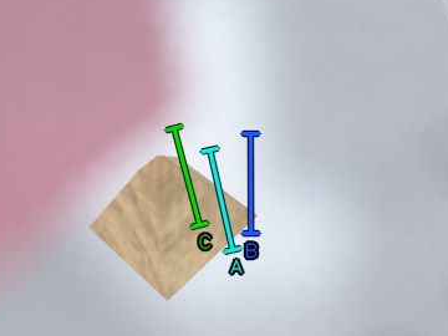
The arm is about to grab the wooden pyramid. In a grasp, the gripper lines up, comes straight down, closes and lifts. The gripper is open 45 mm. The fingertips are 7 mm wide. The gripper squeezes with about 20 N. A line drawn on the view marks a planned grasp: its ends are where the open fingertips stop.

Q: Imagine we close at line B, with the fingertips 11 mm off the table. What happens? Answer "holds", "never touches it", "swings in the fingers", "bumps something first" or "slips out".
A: never touches it
